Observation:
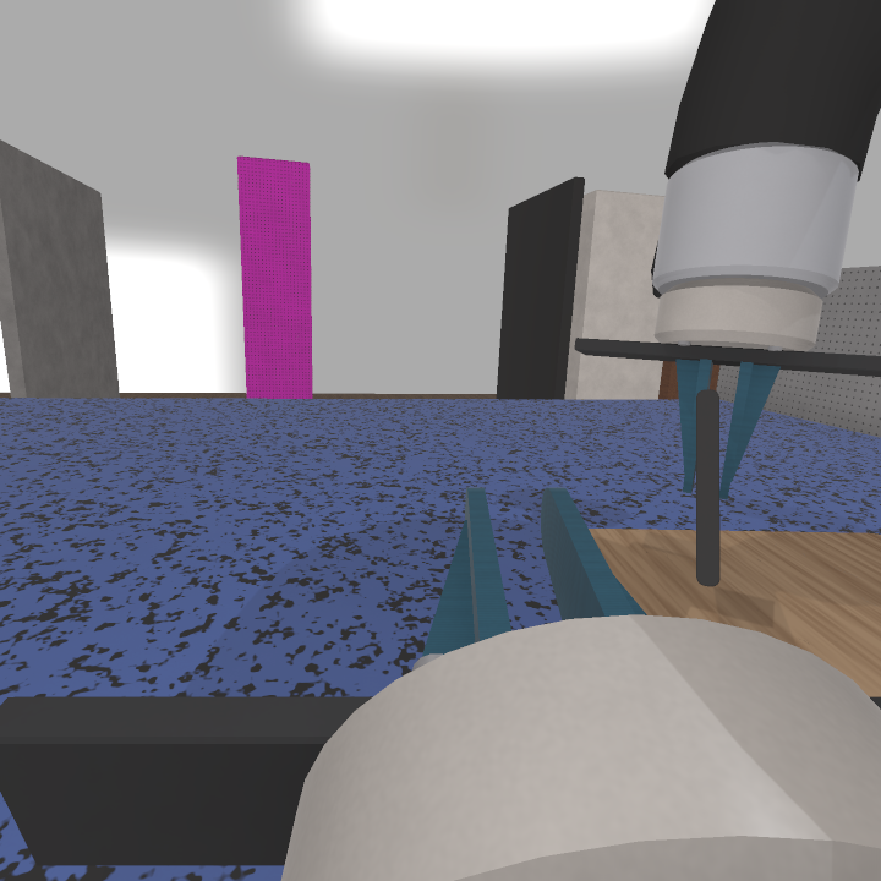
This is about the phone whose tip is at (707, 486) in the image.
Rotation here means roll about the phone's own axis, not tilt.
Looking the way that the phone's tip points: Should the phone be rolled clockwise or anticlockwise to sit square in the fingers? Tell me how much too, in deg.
Anticlockwise, 8 degrees
